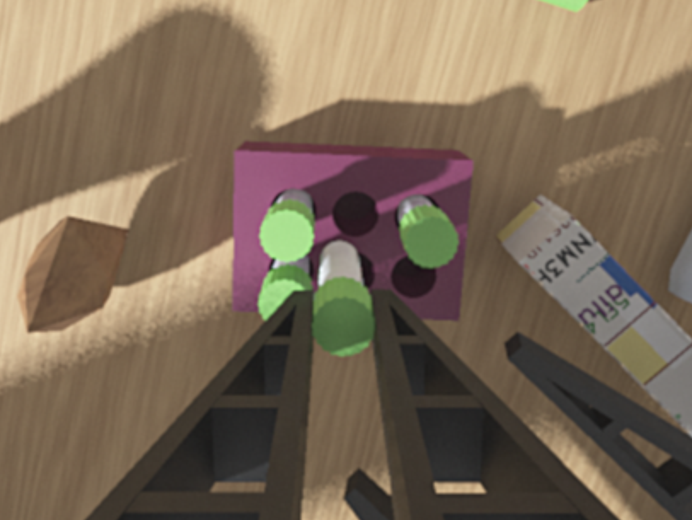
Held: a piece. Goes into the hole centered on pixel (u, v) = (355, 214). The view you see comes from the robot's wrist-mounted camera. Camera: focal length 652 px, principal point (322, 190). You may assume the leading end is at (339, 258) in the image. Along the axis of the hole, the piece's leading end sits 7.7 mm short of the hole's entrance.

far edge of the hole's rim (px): (357, 236)
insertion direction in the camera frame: [0.02, -0.20, 0.98]
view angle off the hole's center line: 14 degrees
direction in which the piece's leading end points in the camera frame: [0.01, -0.20, 0.98]
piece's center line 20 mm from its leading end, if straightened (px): (340, 284)
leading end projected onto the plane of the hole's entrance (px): (339, 250)

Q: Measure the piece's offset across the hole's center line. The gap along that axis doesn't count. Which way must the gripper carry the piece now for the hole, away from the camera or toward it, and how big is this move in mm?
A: Toward the camera, 9.8 mm.

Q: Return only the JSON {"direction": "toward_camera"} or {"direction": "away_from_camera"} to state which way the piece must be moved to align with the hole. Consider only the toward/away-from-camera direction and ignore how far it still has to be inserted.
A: {"direction": "toward_camera"}

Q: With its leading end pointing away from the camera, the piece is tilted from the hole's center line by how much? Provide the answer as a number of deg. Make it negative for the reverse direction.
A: 0

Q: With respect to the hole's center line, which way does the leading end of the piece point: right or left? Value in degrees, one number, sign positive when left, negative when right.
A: 1

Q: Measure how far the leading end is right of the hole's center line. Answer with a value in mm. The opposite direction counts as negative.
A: -5.2

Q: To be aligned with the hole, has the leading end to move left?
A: no
